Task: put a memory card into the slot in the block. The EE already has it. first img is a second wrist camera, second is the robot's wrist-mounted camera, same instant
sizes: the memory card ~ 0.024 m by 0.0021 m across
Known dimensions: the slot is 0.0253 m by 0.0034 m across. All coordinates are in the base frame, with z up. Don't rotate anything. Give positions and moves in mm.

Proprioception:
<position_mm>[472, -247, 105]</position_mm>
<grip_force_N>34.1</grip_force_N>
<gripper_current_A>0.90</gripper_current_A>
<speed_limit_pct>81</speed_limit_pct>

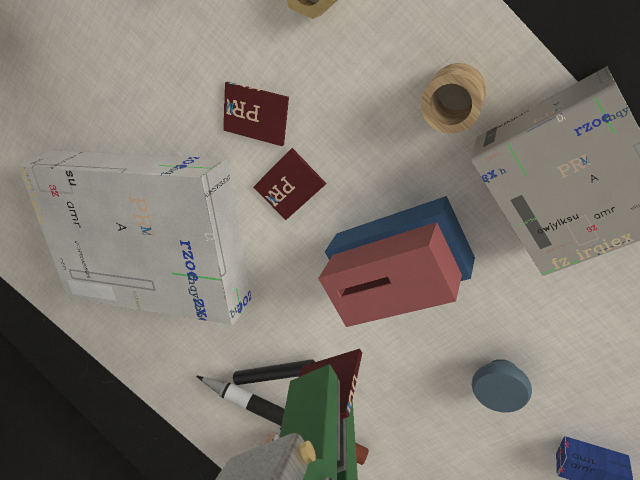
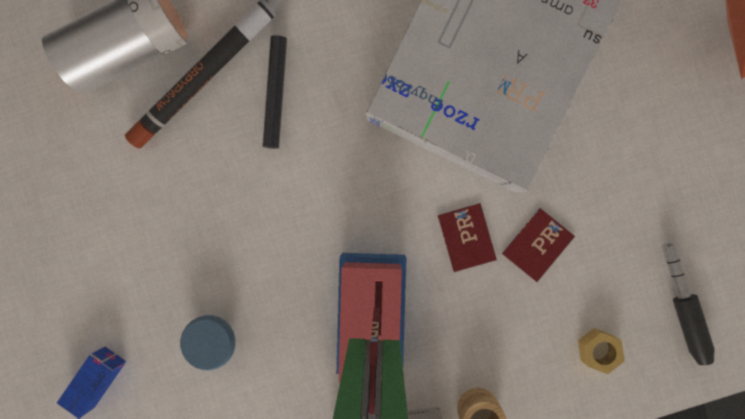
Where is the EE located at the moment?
[472, -247, 105]
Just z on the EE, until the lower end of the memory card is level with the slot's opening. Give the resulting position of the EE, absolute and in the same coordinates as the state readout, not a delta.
[472, -247, 57]
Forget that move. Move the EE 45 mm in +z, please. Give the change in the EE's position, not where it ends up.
[0, 0, 45]
